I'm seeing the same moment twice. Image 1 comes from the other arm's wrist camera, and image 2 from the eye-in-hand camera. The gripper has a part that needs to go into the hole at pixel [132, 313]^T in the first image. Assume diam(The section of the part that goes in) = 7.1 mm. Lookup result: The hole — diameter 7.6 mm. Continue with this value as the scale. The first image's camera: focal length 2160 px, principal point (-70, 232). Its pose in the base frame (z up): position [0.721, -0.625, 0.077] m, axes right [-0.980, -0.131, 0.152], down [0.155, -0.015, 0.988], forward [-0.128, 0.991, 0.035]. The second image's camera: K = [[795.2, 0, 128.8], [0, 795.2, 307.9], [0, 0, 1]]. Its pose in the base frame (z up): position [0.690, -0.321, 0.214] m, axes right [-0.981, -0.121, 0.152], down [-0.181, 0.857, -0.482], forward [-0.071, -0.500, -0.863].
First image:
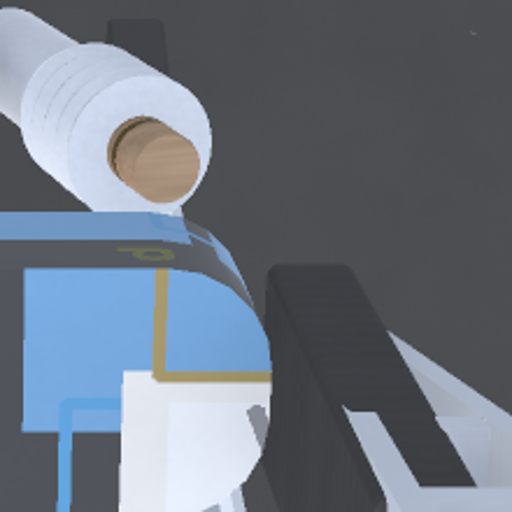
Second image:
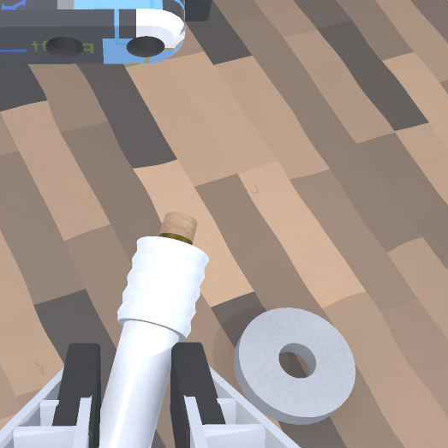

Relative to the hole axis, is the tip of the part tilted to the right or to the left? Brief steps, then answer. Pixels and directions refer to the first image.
Tip at (167, 169)
50 mm back along its center line: (11, 58)
If it were straight, that would be at (123, 52)
The difference has a component of 108.3 px to the left
At about 8.47 px/mm, that's 108.3 / 8.47 = 12.8 mm
Its tail end leans asin(12.8 / 50) = 15° that way, so its tip points to the right
=> Right
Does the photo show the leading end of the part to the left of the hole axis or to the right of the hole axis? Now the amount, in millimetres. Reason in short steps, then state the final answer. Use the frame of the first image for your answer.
Tip at (167, 169), hole at (132, 313)
Gap along the axis ≈ 39.7 mm
Pushed straight in, it lands at (219, 308)
Its miss has a component of 84.6 px to the right
Scale that way ≈ 12.66 px/mm
Offset = 84.6 / 12.66 = 6.7 mm
=> Right, 6.7 mm
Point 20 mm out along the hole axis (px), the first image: (112, 236)
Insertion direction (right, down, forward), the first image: [0.00, 0.31, -0.95]
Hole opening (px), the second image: (145, 46)
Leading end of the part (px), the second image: (181, 218)
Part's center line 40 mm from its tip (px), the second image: (131, 404)
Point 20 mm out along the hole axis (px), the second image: (146, 131)
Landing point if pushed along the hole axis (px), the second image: (176, 47)
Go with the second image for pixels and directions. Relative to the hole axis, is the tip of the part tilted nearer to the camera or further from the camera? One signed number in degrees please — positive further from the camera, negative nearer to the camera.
1
